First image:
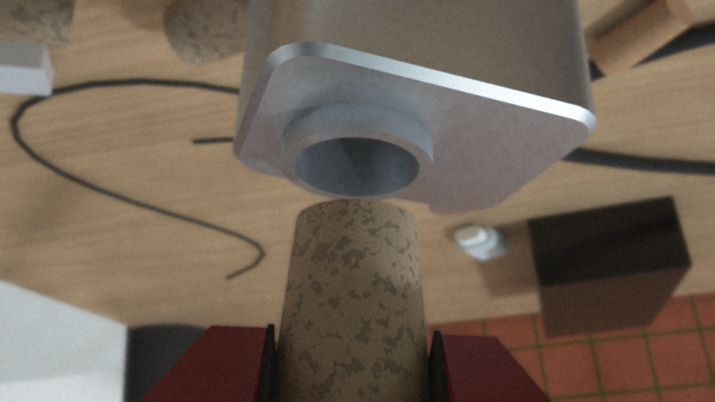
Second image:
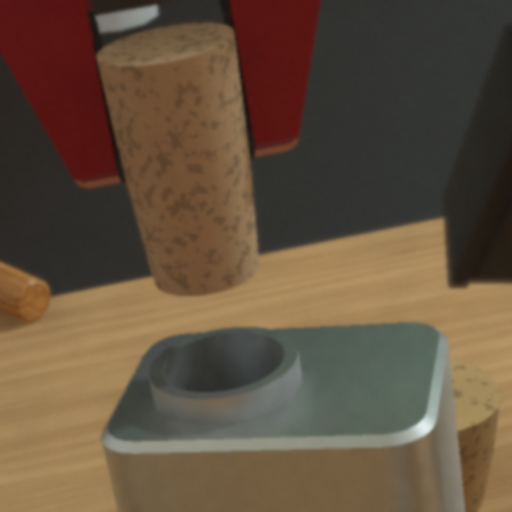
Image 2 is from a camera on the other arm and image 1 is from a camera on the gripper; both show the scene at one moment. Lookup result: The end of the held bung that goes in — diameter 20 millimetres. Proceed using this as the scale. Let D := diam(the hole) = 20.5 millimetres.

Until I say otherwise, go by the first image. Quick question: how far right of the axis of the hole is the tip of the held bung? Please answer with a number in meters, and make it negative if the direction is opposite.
0.0002

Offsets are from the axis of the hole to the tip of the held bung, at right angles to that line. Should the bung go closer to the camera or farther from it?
Farther

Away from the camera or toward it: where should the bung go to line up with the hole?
Away from it

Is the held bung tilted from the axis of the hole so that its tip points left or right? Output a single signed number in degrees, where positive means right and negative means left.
0.0

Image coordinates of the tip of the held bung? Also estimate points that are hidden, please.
[356, 224]

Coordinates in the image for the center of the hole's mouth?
[356, 169]

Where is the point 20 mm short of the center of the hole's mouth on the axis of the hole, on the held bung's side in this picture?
[352, 287]

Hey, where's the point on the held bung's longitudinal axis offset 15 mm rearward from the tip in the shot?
[353, 326]

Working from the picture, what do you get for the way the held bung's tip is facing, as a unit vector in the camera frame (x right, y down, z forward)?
[0.03, -0.91, 0.42]

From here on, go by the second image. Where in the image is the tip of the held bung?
[206, 272]

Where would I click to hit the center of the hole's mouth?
[222, 361]

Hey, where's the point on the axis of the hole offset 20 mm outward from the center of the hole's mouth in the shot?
[202, 249]

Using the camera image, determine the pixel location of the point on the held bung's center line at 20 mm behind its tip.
[185, 158]

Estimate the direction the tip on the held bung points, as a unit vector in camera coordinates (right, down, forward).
[0.17, 0.87, 0.46]

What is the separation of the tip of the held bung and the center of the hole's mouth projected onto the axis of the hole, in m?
0.0128 m

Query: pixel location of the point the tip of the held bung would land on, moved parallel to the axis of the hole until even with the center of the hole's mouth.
[219, 341]

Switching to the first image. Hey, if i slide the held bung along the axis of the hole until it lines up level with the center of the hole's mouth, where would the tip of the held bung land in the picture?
[359, 146]
